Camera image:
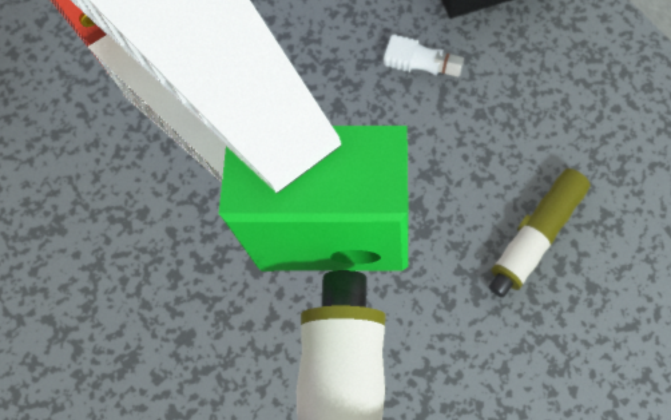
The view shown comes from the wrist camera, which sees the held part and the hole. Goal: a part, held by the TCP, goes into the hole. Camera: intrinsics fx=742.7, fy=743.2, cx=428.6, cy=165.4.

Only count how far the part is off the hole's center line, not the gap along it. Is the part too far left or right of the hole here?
left
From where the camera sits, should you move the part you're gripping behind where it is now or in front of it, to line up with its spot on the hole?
In front
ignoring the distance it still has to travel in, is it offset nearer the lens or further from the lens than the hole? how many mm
further from the lens, 3 mm
